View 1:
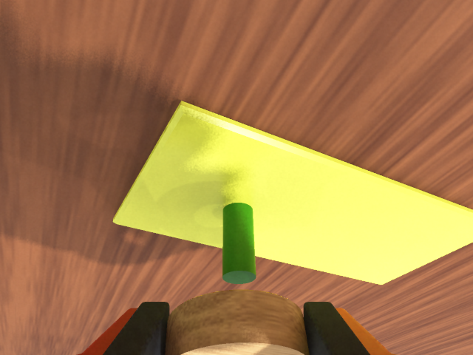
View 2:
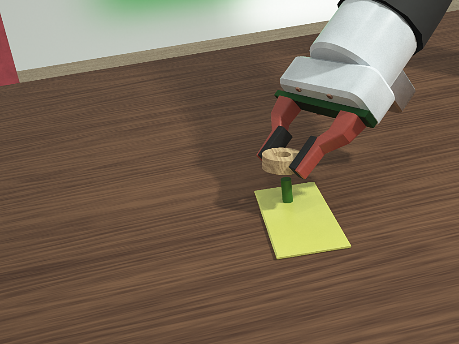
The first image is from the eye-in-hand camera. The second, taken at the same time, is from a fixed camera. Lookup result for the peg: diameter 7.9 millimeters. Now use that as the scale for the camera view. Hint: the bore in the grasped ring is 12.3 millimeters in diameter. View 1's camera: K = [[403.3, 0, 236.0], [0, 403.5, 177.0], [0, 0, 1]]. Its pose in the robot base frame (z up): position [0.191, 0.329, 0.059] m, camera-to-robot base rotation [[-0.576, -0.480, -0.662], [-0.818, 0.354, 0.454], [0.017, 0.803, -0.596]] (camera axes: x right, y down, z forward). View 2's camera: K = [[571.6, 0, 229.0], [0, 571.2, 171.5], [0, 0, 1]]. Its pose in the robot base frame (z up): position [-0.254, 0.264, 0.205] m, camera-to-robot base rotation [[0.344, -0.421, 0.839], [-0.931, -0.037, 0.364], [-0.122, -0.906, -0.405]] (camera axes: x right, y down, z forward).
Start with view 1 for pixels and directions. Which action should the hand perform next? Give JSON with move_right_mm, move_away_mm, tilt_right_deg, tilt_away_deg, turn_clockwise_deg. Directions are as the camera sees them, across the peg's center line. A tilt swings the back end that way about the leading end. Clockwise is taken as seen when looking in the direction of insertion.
{"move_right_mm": 1.1, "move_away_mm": -1.6, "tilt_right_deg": -2, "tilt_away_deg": 7, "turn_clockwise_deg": 0}
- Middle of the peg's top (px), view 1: (239, 277)
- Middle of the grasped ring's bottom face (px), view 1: (235, 321)
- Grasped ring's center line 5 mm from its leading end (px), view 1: (236, 344)
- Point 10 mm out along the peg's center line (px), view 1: (240, 320)
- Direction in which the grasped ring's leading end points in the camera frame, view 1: [-0.04, -0.72, 0.69]
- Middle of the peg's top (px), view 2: (285, 179)
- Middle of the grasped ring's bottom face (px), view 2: (282, 167)
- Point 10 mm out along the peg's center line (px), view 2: (284, 167)
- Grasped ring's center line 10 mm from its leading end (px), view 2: (282, 155)
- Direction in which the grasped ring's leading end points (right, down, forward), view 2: [0.01, 0.93, 0.37]
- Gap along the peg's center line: 9.7 mm
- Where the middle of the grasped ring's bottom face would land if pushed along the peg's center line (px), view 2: (283, 179)
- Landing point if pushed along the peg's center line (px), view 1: (234, 280)
